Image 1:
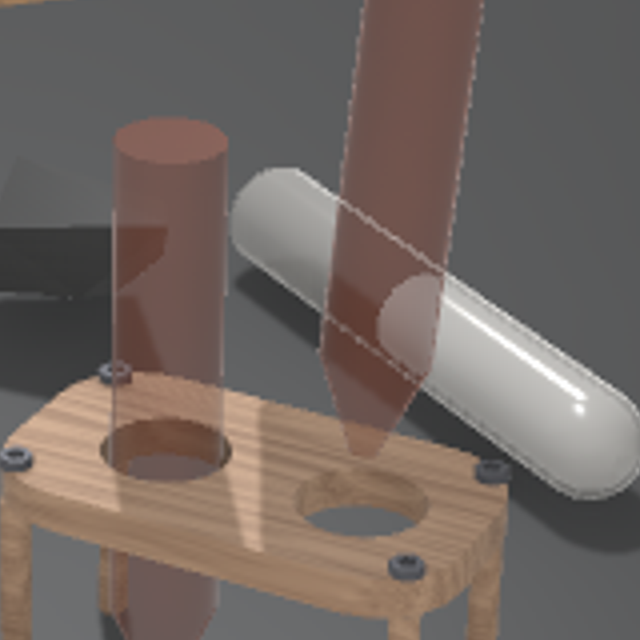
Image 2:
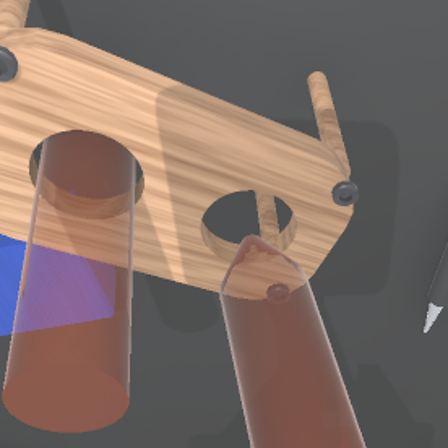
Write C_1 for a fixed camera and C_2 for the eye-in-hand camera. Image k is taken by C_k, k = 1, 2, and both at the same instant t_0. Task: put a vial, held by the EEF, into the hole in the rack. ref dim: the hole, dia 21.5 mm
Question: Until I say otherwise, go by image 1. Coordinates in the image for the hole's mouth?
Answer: (361, 502)

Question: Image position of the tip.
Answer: (363, 452)

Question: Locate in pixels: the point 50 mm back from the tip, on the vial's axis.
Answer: (403, 153)

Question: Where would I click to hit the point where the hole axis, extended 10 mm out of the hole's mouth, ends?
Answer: (363, 446)

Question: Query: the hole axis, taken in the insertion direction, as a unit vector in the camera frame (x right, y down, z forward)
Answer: [-0.02, 0.92, 0.40]

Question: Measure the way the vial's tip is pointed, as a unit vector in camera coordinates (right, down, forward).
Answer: [-0.11, 0.95, 0.30]

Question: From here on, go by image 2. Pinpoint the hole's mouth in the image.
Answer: (249, 229)

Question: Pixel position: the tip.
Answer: (251, 243)

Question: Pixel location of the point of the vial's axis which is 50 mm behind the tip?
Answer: (299, 417)

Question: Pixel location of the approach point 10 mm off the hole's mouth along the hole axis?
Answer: (252, 259)

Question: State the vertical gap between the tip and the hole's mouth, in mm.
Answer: 7.6 mm

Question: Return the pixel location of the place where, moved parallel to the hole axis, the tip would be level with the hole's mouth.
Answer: (248, 220)

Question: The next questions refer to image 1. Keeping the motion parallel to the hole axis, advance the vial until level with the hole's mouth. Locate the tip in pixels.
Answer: (361, 494)

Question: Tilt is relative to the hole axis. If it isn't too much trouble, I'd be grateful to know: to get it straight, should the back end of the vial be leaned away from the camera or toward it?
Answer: Toward

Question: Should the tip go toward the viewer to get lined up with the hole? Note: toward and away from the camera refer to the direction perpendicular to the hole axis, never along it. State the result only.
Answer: Yes

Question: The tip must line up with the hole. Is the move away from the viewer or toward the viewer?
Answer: Toward

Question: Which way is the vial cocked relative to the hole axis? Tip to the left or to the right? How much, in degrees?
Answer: Left, 5°

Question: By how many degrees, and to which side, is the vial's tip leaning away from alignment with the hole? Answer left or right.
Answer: 5 degrees, left

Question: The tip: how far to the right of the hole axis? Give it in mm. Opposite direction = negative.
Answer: -0.1
